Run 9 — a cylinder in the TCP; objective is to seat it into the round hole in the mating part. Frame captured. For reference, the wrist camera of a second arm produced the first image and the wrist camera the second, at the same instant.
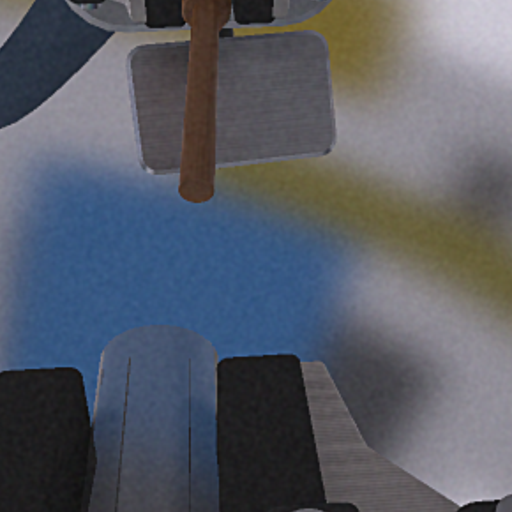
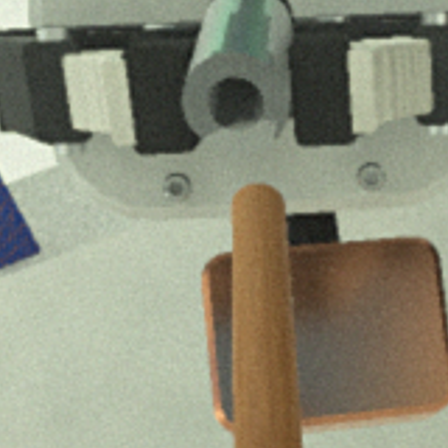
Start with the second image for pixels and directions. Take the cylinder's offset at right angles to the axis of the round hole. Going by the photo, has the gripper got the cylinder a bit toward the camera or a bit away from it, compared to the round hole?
A bit toward the camera, 1.3 mm.

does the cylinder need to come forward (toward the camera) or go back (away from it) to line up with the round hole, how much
back, 1.3 mm

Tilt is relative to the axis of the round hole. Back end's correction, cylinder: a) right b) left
b

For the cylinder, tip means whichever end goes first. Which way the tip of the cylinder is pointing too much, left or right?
It points too much to the left.

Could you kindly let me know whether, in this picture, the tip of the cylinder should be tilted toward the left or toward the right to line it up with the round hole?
The tip should be tilted toward the right.

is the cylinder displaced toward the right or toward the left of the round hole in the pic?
toward the right

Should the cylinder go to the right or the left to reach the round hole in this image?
The left

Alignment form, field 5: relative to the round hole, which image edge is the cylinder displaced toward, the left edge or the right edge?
Right edge

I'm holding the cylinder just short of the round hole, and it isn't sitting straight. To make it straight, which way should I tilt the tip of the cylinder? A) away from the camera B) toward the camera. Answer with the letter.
A

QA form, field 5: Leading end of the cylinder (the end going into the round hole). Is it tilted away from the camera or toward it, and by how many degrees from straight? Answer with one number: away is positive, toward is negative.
-7°
